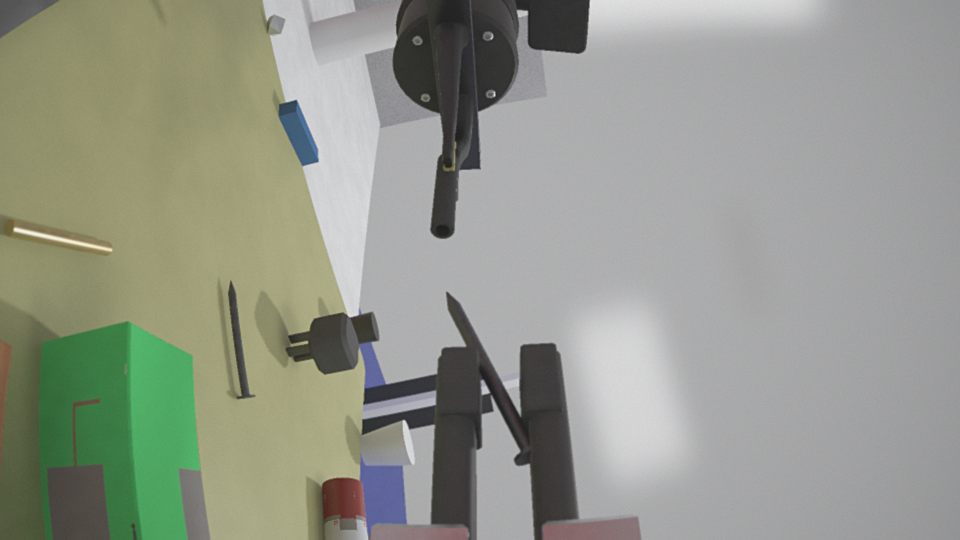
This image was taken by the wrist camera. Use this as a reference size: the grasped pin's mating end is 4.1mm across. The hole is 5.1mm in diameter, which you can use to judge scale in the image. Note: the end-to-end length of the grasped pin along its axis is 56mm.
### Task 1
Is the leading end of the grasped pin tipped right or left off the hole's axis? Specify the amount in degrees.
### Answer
Left, 23 deg

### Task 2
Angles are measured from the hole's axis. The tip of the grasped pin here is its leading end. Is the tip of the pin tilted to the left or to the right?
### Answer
The tip is tilted to the left.
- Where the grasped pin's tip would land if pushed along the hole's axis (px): [449, 234]
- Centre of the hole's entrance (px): [442, 230]
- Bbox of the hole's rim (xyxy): [434, 224, 450, 236]
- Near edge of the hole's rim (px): [442, 224]
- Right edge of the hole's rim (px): [450, 231]
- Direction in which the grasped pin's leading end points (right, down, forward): [-0.39, -0.66, 0.64]
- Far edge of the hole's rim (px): [442, 236]
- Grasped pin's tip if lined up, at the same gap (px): [438, 288]
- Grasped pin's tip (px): [446, 292]

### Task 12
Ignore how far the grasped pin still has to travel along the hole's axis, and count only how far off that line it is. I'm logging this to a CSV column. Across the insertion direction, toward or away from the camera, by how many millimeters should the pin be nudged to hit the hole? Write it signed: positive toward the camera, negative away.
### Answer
1.5
